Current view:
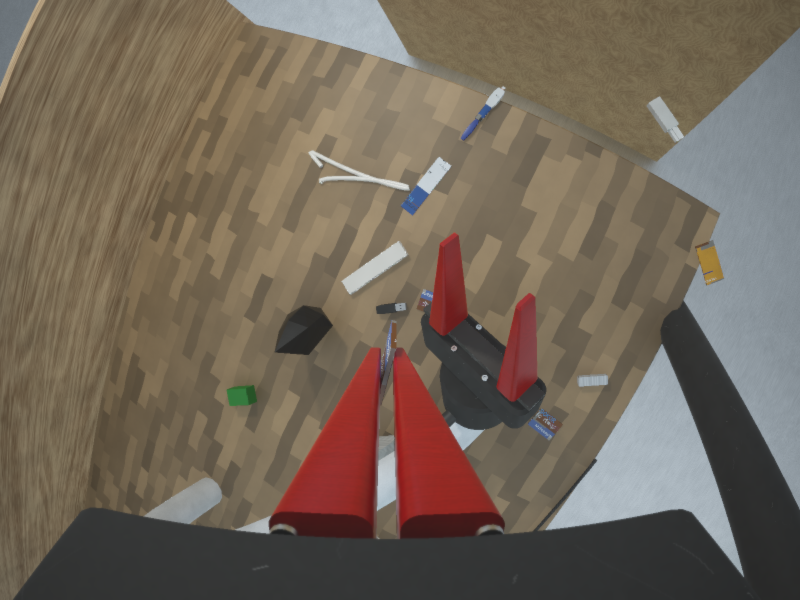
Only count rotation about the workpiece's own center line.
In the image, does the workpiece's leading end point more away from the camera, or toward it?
away

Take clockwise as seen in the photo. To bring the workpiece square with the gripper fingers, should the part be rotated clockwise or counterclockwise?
counterclockwise

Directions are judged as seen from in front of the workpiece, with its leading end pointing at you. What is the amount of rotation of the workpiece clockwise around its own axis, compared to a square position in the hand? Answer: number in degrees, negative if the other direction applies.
-13

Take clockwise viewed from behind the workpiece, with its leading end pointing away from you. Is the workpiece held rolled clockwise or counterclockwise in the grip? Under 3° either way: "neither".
clockwise
